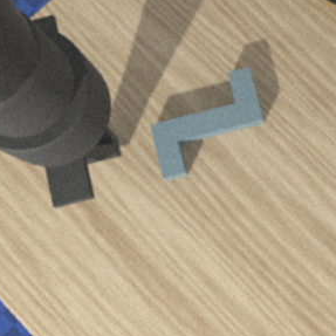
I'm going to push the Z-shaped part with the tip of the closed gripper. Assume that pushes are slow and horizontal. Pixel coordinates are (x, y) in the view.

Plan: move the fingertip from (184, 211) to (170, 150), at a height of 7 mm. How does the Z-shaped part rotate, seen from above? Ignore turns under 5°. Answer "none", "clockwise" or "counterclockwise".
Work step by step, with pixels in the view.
In the view, it goes mostly up.
The center of mass is at (207, 124).
The push's line passes left of the center of mass.
Pushing up, left of the center of mass, turns it clockwise.
Answer: clockwise
